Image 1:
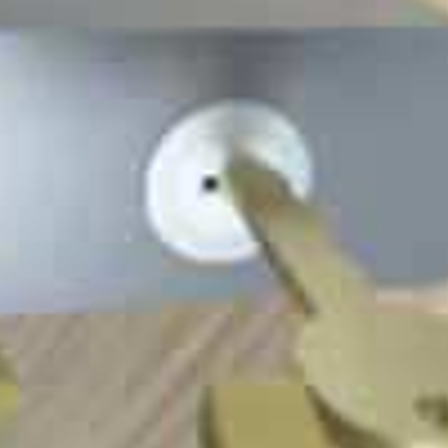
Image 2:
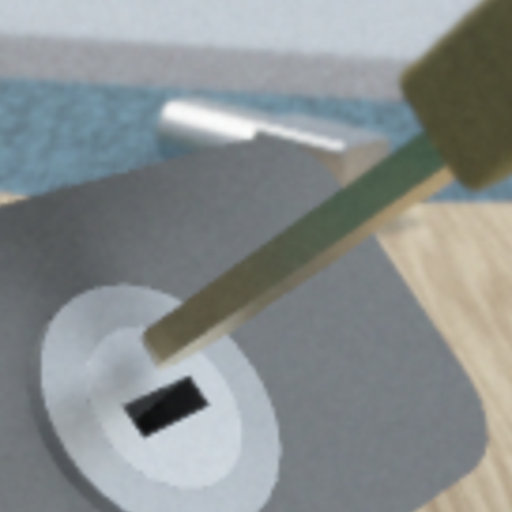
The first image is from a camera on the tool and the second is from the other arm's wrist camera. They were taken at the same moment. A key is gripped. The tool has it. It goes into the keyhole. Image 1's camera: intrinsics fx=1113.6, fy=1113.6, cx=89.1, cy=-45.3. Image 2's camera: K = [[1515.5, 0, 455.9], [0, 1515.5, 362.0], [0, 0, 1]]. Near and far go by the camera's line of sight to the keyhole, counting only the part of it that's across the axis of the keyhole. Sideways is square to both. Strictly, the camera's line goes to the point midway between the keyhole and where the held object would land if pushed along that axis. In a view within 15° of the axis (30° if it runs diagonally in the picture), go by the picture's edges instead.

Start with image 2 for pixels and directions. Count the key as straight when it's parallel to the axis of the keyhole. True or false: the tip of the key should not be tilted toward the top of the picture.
True
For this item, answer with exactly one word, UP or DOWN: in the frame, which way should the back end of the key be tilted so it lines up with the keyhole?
UP
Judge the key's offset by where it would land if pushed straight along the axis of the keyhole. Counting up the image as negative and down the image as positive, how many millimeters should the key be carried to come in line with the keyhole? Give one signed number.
+3.4 mm
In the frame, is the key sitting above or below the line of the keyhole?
Above
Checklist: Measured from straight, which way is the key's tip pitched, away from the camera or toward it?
The tip is pitched 2° toward the camera.
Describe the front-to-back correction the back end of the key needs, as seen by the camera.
Leaning toward the camera
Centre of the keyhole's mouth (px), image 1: (229, 183)
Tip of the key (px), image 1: (239, 164)
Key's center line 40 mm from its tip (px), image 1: (402, 384)
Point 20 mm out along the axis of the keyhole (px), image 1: (288, 266)
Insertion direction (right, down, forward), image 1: [-0.20, -0.24, 0.95]
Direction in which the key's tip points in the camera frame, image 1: [-0.23, -0.31, 0.92]
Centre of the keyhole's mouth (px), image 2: (166, 406)
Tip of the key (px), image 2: (159, 352)
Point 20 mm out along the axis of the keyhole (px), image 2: (334, 268)
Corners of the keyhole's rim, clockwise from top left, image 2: (120, 405), (189, 374), (210, 406), (142, 439)
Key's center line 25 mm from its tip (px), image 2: (398, 185)
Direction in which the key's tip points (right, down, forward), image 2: [-0.73, 0.43, 0.54]
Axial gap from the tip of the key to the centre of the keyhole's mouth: 2.0 mm
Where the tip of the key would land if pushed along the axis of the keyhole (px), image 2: (144, 365)
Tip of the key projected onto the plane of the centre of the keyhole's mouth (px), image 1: (234, 157)
